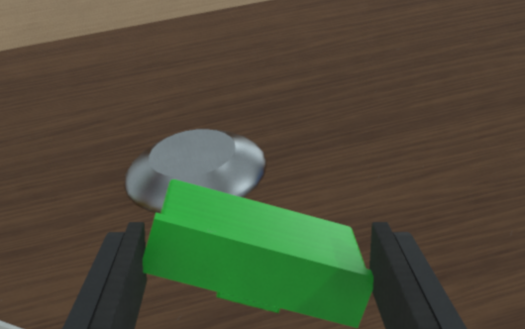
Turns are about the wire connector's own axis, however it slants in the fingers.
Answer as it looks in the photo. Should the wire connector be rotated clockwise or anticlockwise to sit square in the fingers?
anticlockwise
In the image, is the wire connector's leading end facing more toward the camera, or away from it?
away
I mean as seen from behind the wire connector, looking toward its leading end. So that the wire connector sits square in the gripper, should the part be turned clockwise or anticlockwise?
anticlockwise
